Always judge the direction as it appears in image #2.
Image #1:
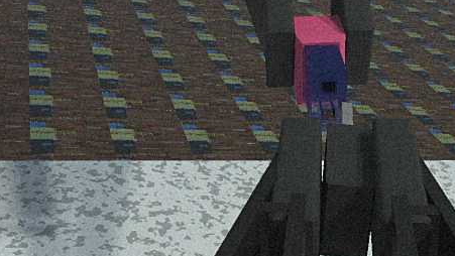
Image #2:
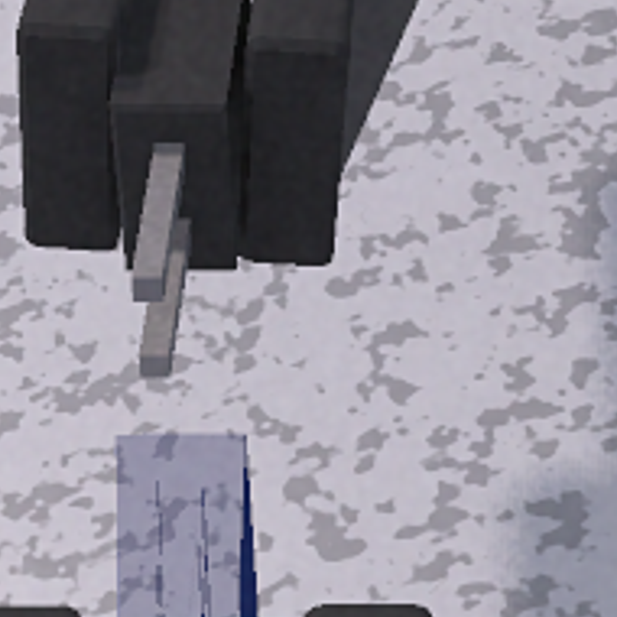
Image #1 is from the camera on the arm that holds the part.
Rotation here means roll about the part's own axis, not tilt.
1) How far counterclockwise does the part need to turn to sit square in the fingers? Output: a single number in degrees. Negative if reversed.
-4.4
